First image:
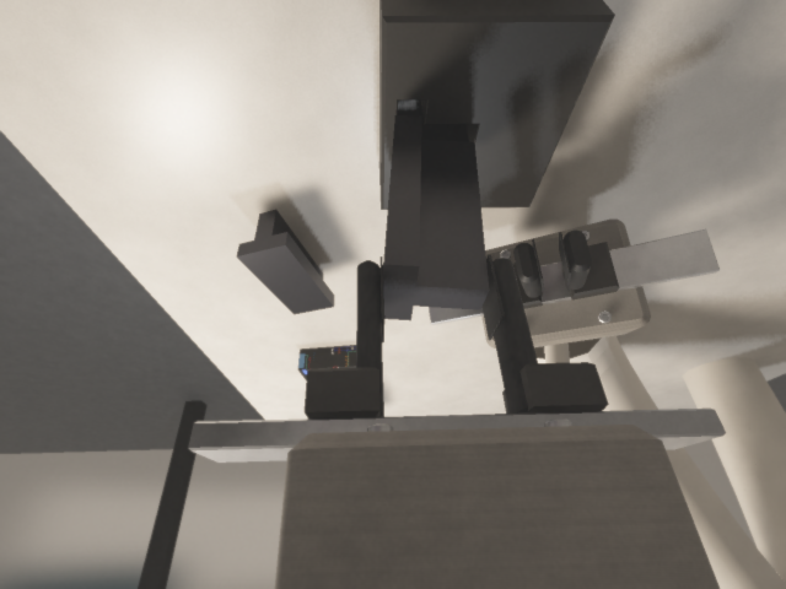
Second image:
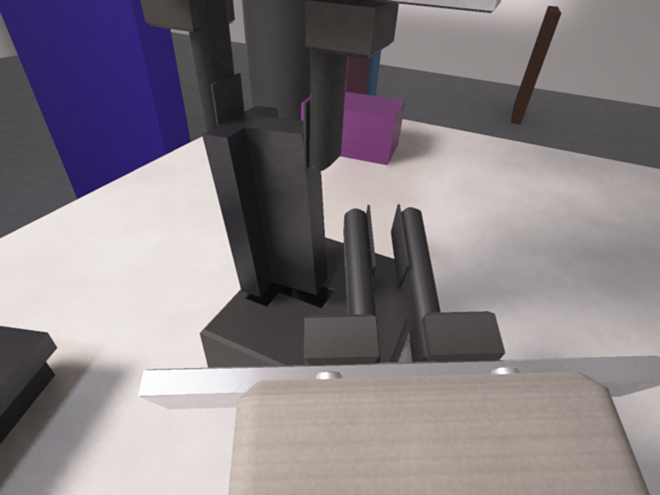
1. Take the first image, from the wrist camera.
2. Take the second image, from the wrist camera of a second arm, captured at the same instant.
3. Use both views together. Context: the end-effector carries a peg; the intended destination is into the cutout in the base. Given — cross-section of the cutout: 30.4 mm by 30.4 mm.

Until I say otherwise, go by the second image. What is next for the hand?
Tilt the peg's back end 5 deg to the right, pivoting on its leading end. Move the peg 0.0022 m to the right and 0.0006 m away from the viewer. Then push it straight in.
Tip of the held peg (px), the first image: x=432, y=153
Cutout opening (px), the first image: x=435, y=139
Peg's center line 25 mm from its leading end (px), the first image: x=433, y=199
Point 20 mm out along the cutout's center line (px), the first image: x=441, y=173
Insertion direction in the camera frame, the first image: [-0.03, -0.84, 0.54]
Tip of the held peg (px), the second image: x=290, y=277
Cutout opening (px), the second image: x=295, y=286
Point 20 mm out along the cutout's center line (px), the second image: x=295, y=250
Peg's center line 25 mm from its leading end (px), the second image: x=283, y=227
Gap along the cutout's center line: 0.0062 m
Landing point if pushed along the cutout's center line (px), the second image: x=290, y=287
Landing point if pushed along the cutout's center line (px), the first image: x=431, y=142

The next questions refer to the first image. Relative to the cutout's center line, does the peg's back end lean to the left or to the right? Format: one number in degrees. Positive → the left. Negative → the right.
6

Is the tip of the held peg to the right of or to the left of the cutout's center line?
Left

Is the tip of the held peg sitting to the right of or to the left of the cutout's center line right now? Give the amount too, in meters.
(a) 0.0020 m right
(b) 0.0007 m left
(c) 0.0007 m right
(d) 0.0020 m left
d
